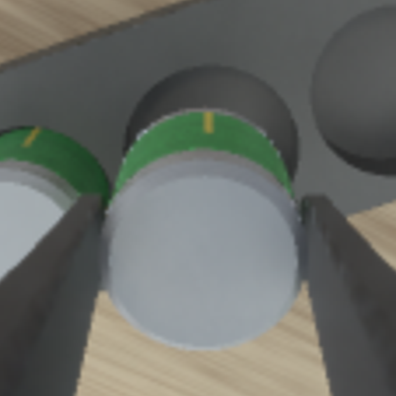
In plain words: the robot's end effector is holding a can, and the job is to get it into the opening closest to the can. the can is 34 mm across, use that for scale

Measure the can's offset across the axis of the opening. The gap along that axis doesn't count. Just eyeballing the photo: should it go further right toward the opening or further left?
It should go further right.

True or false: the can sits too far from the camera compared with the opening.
True

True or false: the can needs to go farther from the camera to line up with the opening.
False
